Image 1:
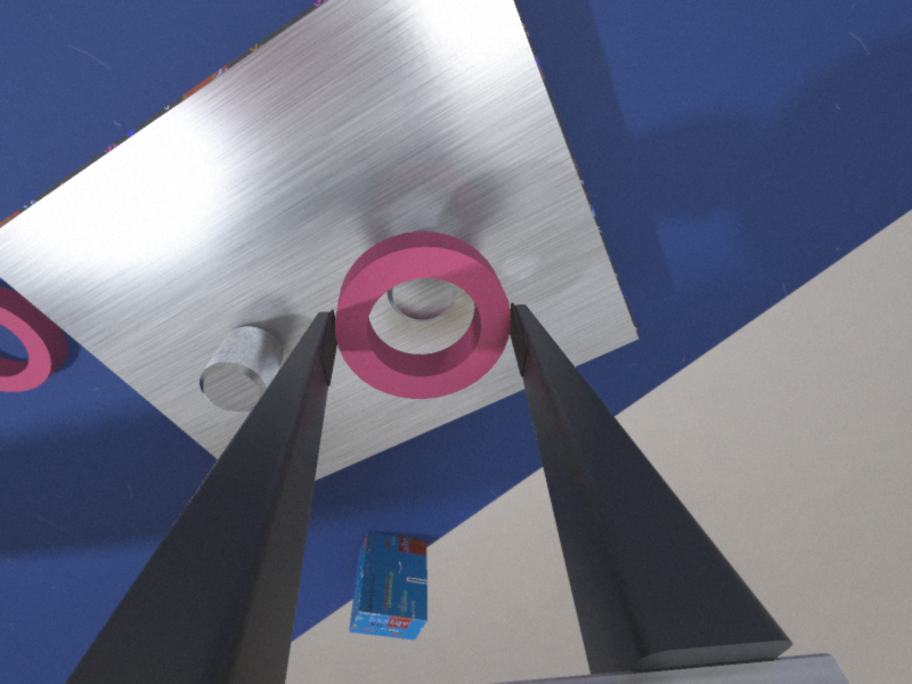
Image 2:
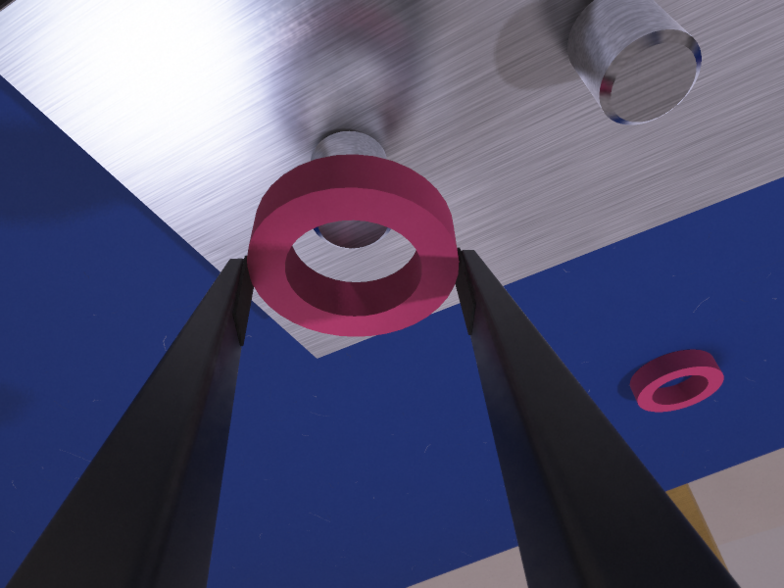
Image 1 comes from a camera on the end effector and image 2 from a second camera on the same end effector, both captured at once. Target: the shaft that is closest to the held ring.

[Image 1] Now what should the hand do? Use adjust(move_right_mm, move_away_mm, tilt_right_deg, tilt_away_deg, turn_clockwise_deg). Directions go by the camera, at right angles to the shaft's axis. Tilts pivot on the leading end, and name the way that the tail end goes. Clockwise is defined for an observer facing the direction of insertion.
adjust(0.0, -1.5, -4, 0, 0)
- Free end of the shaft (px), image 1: (422, 294)
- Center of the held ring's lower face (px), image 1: (422, 310)
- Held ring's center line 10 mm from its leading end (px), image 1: (424, 326)
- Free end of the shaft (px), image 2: (353, 222)
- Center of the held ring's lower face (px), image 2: (355, 238)
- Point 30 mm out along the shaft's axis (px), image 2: (359, 304)
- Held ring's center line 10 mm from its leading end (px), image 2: (354, 265)
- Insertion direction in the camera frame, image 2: [-0.10, -0.74, 0.67]
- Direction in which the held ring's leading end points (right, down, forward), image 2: [-0.02, -0.74, 0.67]
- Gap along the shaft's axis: 8 mm
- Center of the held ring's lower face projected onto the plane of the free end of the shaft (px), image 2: (353, 218)
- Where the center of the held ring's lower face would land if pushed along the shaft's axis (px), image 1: (422, 298)
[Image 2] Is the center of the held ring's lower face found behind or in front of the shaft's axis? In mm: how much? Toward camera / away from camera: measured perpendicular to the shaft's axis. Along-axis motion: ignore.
1 mm in front
